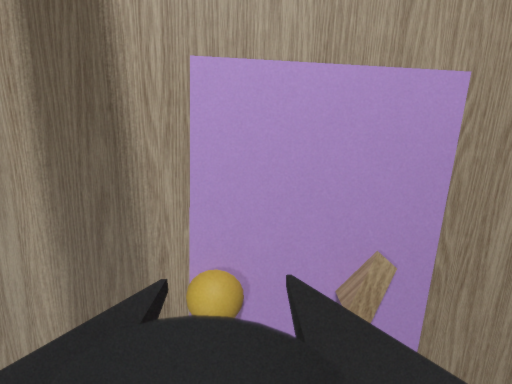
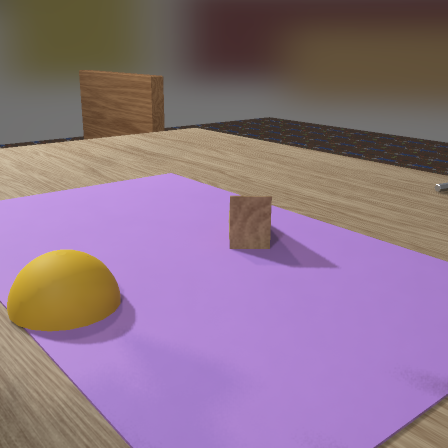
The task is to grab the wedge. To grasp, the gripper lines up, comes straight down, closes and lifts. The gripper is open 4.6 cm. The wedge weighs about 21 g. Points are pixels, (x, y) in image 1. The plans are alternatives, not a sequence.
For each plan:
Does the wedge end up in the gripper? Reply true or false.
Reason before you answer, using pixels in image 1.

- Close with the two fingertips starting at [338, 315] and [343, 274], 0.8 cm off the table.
Way in: clear.
The fingers overlap it by 3.0 cm from their tips.
They meet a corner or a slope.
That's too steep for friction to hold.
Answer: false

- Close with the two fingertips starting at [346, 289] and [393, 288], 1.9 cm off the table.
Way in: clear.
The fingers overlap it by 1.1 cm from their tips.
They meet a corner or a slope.
That's too steep for friction to hold.
Answer: false
